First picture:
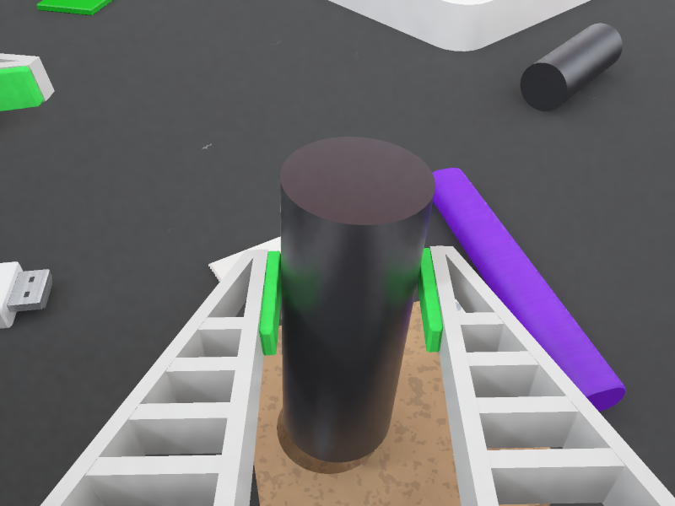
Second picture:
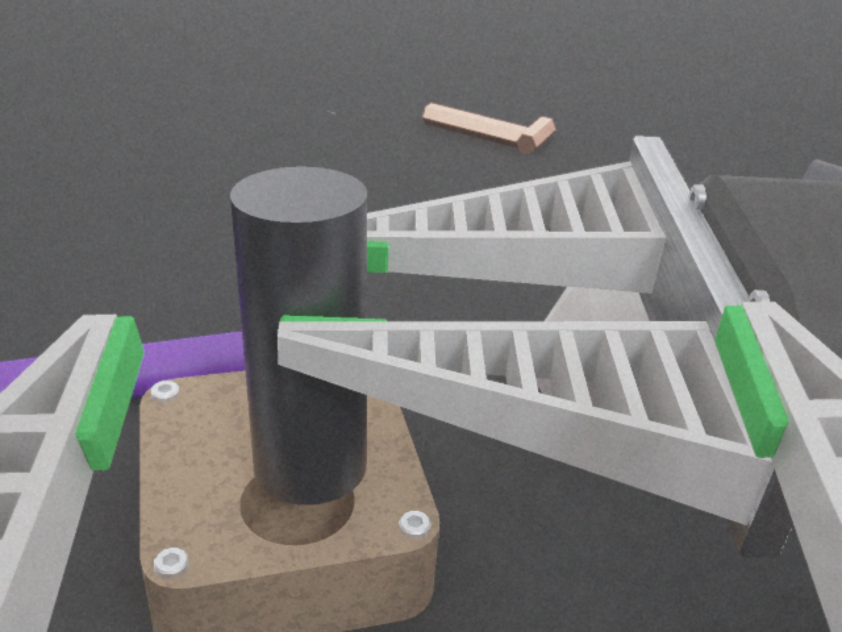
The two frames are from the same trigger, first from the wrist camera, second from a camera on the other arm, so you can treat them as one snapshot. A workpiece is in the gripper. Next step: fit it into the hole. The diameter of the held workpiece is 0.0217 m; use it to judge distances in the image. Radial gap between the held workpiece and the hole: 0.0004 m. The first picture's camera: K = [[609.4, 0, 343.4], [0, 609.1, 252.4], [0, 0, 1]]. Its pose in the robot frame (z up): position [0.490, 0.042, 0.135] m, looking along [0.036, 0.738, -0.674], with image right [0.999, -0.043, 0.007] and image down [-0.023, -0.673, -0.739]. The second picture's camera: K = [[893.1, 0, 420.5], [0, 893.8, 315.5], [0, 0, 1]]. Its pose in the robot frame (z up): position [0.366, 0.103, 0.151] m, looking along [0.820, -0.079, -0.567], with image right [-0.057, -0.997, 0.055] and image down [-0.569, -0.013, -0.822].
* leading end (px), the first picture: [336, 413]
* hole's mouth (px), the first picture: [329, 424]
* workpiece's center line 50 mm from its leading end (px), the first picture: [354, 217]
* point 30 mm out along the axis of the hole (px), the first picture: [328, 333]
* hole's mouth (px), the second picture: [297, 501]
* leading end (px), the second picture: [310, 465]
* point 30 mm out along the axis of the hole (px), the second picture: [293, 382]
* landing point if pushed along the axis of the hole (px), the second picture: [311, 495]
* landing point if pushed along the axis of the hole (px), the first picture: [336, 434]
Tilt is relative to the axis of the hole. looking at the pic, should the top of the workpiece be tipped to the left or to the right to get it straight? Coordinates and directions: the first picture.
left
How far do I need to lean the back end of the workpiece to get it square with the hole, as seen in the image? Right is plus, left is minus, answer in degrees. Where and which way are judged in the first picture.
-3°
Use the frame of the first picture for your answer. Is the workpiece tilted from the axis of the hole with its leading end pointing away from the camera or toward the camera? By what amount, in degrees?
toward, 1°
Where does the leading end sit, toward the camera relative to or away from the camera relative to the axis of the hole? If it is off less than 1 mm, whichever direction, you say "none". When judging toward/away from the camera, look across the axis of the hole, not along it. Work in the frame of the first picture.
toward
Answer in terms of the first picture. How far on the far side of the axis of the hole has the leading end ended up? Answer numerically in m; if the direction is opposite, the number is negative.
-0.0025
